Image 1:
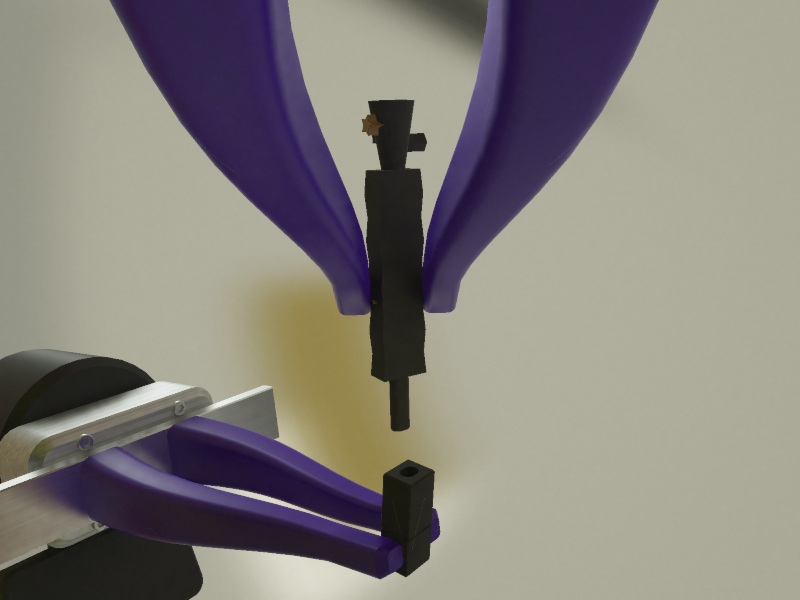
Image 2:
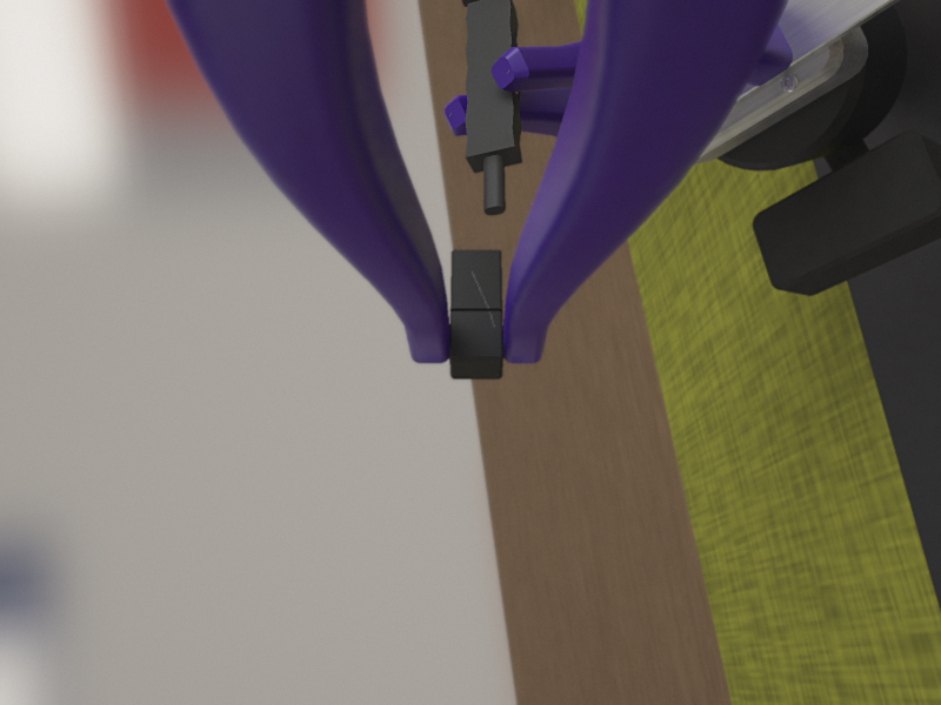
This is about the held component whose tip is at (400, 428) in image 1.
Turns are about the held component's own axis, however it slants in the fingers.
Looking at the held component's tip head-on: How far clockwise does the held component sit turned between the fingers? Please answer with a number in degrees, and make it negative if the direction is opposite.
32
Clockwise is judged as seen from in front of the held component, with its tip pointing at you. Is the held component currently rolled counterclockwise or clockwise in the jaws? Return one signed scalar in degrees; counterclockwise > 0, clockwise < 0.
-32
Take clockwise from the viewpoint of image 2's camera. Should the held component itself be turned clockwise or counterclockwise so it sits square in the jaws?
Counterclockwise
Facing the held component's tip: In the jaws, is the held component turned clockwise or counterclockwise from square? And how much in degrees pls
32° clockwise
